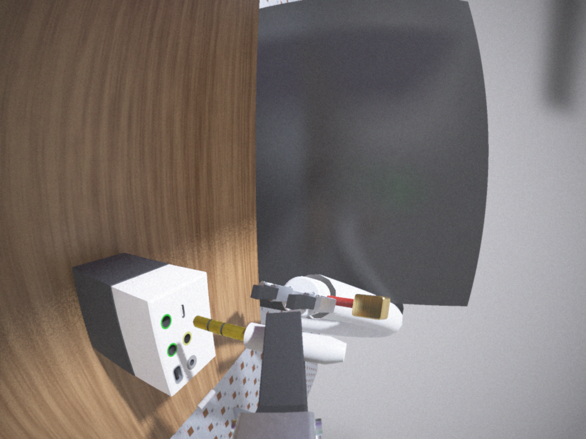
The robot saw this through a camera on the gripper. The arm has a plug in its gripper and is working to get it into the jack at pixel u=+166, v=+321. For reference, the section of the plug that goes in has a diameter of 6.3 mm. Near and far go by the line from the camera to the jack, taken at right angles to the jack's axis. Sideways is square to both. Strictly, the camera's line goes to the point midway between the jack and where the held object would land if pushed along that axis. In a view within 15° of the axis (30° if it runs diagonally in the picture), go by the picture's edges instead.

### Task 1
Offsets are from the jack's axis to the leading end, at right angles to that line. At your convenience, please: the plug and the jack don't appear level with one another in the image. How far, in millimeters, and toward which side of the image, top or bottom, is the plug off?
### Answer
Toward the top, 6 mm

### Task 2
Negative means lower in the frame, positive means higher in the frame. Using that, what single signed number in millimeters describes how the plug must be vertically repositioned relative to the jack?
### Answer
-6 mm
